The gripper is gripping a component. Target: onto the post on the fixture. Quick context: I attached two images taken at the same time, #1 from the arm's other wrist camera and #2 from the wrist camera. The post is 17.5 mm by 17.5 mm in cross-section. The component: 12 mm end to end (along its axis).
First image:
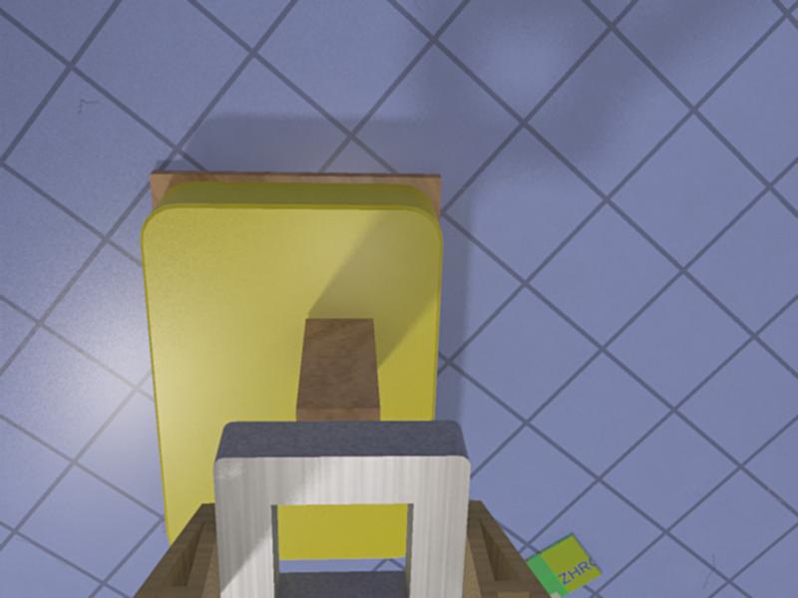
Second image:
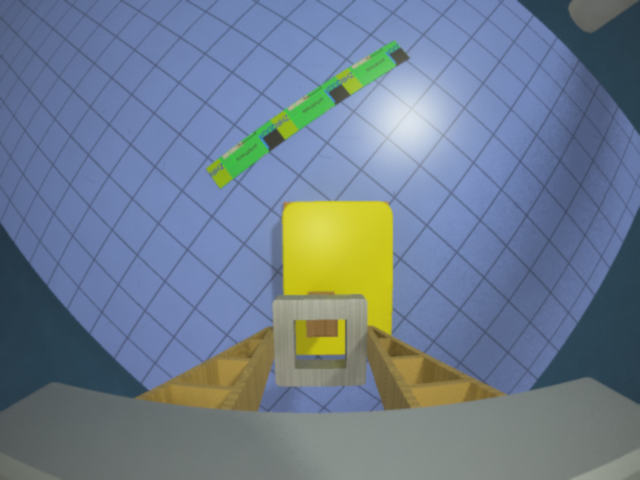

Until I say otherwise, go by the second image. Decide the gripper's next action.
It's lined up and straight, so push it straight on.
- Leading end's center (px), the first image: (342, 519)
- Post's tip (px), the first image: (338, 449)
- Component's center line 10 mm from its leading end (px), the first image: (342, 555)
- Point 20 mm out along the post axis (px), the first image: (337, 507)
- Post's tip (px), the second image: (322, 322)
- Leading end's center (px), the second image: (320, 336)
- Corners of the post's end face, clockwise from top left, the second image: (308, 310), (335, 310), (335, 335), (309, 335)
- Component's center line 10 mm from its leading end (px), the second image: (320, 343)
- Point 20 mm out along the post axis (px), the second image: (322, 333)
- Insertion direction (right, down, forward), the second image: [0.00, -0.03, 1.00]
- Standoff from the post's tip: 24.3 mm
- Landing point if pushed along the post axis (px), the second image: (320, 323)
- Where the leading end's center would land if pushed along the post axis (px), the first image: (343, 448)
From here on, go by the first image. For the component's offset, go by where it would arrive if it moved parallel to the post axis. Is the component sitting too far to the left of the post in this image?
No
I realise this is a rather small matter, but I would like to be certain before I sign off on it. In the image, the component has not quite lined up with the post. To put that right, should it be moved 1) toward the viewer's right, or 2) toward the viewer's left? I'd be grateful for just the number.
2
